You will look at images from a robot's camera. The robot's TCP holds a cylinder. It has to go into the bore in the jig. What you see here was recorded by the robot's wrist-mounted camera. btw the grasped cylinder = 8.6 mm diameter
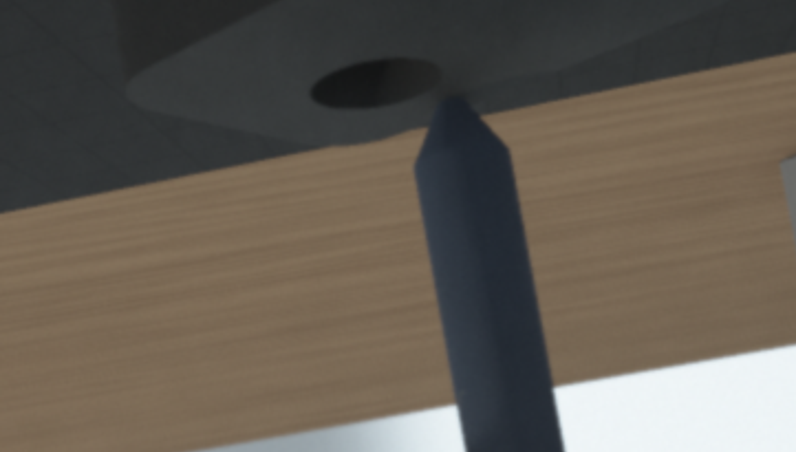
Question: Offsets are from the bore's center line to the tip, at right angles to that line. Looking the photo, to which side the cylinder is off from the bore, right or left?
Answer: Right
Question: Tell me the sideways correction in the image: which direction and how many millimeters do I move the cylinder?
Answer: Left, 6 mm
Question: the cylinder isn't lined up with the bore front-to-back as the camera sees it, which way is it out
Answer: back, away from the camera
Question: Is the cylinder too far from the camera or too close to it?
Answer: Too far from the camera, by 7 mm.
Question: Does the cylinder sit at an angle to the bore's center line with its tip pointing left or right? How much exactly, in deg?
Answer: 0°
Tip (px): [451, 102]
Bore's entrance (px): [376, 84]
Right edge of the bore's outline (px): [443, 72]
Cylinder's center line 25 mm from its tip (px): [502, 383]
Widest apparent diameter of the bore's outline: 135 px
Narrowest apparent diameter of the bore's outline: 47 px
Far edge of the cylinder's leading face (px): [451, 106]
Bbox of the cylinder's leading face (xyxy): [437, 97, 464, 107]
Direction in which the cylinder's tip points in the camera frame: [-0.18, -0.98, 0.04]
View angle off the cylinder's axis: 72°
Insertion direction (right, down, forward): [-0.18, -0.98, 0.04]
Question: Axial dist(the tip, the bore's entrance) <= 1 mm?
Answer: Yes
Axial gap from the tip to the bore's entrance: 0 mm
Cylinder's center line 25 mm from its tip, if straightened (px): [502, 383]
